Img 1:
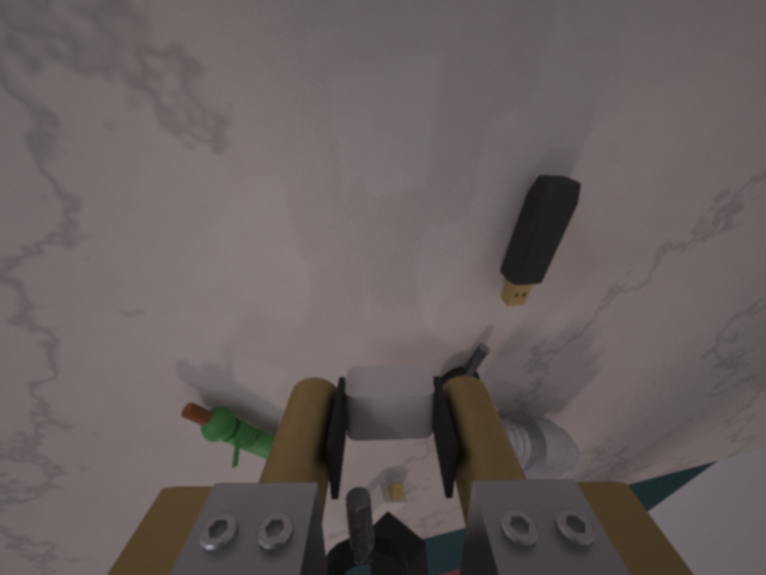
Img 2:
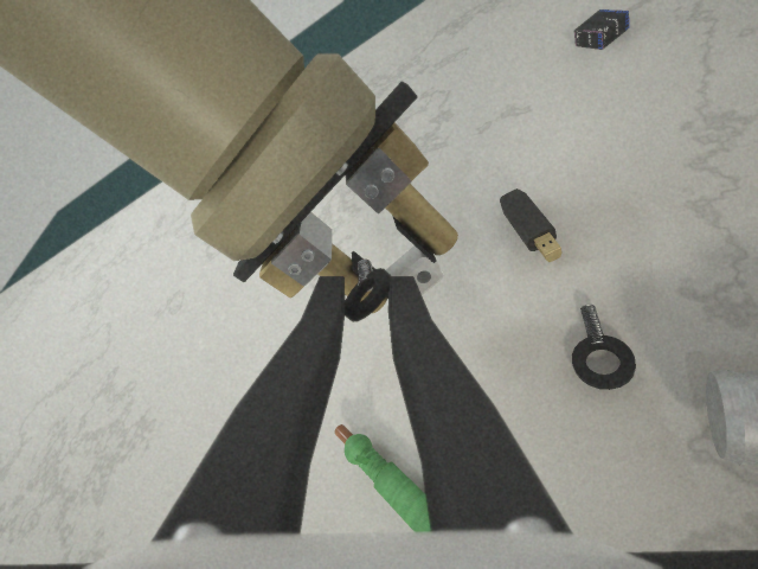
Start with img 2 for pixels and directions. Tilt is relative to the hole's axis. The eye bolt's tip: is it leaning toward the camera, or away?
away
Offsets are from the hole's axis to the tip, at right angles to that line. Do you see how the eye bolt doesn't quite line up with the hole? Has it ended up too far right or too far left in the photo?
It's ended up too far left.
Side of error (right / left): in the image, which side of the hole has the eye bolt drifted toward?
Left
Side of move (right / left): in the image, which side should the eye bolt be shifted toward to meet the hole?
Right
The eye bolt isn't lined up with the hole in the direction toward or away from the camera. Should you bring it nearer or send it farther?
Farther
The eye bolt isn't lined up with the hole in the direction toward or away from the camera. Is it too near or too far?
Too near
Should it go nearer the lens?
No
